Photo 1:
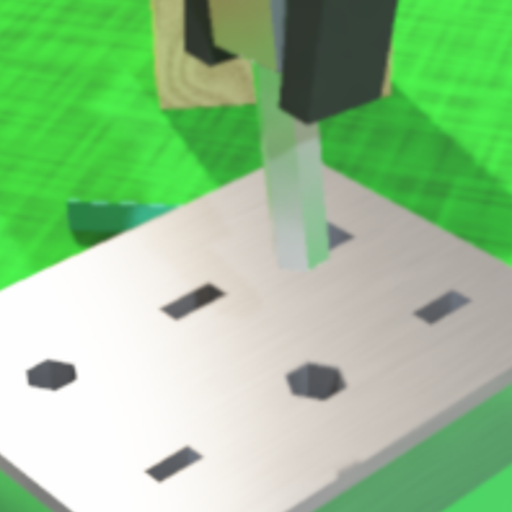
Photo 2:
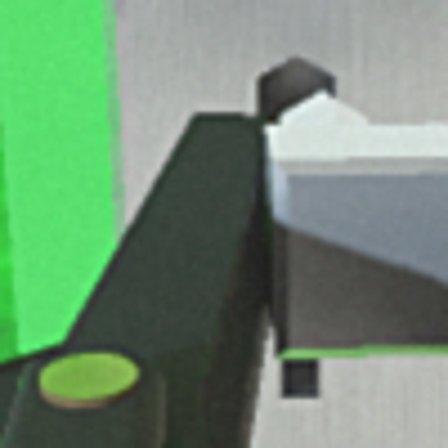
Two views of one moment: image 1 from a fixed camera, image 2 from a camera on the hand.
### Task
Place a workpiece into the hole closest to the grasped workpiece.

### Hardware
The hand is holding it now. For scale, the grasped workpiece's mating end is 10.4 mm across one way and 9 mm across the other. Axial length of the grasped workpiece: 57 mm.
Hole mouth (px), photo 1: [316, 380]
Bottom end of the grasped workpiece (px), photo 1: [301, 257]
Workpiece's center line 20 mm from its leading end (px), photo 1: [291, 156]
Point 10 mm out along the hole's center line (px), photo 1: [317, 337]
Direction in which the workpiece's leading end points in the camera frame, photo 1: [0.08, 0.68, 0.73]
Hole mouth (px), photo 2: [296, 101]
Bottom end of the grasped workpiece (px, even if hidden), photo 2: [321, 138]
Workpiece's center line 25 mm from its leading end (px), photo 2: [340, 179]
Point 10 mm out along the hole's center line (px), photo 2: [295, 118]
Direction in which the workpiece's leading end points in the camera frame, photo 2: [-0.09, -0.21, 0.97]
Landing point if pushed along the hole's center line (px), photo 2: [319, 90]
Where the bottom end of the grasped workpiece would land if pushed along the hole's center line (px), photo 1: [299, 376]
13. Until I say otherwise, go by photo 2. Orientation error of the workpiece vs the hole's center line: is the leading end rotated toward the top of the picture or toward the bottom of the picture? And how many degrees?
4.8° down
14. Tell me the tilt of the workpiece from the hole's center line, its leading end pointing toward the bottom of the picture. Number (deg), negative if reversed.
4.8
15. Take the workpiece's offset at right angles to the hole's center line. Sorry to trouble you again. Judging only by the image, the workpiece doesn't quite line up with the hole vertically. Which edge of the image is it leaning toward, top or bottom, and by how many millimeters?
Top, 1 mm
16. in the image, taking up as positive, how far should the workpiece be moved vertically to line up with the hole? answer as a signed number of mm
-1 mm
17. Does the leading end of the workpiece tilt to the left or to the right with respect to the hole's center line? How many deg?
3.2° left
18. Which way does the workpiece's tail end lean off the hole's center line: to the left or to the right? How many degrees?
3.2° right
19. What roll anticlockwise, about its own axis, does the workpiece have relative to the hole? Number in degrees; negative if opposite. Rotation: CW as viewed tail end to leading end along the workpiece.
-0.5
